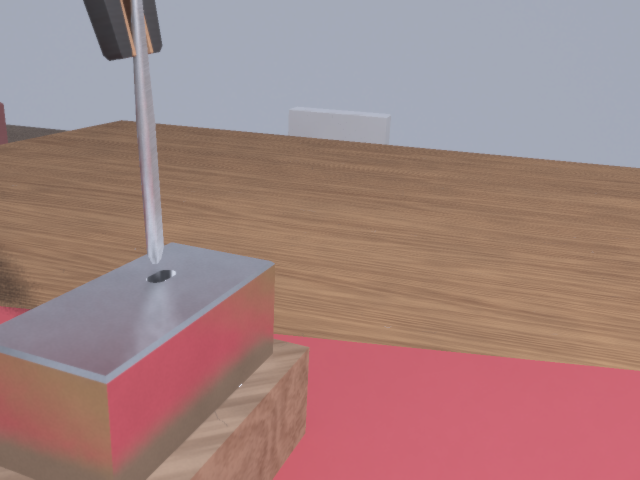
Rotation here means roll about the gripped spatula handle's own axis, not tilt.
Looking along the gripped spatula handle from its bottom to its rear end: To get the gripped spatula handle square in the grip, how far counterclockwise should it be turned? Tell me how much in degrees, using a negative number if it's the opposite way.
20
